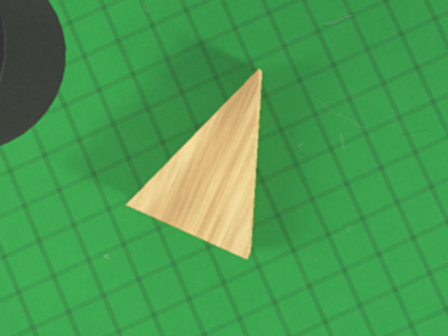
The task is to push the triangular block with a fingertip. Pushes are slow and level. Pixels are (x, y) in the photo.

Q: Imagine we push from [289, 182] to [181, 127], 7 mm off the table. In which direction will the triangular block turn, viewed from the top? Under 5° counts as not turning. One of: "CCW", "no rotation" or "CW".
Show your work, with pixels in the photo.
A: In the photo, it goes mostly left.
The center of mass is at [213, 174].
The push's line passes above the center of mass.
Pushing left, above the center of mass, turns it counterclockwise.
Answer: CCW
